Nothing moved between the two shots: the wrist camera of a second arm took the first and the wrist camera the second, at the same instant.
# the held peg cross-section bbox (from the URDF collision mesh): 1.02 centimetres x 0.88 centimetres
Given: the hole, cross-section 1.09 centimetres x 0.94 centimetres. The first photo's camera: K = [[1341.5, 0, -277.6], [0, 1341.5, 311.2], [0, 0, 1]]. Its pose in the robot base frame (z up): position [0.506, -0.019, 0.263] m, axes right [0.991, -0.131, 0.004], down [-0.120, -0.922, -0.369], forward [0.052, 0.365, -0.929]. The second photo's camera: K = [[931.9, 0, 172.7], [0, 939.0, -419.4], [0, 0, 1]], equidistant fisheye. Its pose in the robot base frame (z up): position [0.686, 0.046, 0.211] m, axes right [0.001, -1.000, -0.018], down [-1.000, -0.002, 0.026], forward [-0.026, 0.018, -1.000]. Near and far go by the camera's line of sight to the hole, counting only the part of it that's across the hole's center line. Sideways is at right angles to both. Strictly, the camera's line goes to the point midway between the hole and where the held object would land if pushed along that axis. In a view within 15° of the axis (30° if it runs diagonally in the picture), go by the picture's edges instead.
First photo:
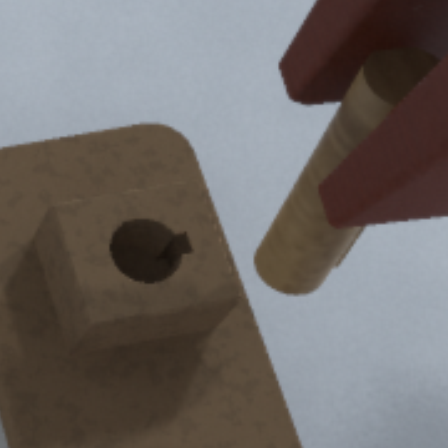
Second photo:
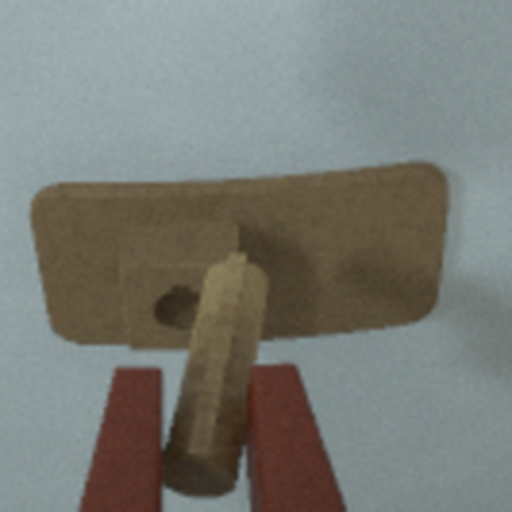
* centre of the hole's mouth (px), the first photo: (145, 250)
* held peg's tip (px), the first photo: (289, 265)
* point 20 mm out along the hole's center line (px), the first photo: (195, 181)
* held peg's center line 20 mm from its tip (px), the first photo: (349, 171)
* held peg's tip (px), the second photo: (236, 281)
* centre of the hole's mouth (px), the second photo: (183, 310)
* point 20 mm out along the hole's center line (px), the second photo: (181, 403)
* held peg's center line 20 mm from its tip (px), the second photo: (217, 382)
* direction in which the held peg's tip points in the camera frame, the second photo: [0.17, -0.04, 0.98]
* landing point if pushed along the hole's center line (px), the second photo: (234, 247)
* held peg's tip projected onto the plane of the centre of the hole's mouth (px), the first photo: (266, 289)
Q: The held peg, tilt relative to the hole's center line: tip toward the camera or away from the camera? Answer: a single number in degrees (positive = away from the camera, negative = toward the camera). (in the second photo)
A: 0
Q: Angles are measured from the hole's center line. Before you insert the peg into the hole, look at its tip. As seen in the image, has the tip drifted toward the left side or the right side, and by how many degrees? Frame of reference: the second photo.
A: The right side, 9 degrees
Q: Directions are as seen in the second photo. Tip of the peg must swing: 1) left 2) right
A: 1
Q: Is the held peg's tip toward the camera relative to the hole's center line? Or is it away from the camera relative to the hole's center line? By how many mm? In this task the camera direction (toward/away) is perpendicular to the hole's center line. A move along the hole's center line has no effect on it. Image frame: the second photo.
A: 14 mm toward
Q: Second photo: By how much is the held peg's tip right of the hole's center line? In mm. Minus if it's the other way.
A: 8
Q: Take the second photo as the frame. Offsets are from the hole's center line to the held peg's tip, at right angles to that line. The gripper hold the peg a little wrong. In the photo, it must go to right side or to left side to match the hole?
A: Left side
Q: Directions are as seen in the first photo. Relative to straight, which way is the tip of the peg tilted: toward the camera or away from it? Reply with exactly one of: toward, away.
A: toward
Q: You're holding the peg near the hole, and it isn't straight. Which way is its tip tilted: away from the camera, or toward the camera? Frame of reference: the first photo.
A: toward
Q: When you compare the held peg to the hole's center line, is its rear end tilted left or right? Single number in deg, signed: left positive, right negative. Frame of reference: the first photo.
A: 7
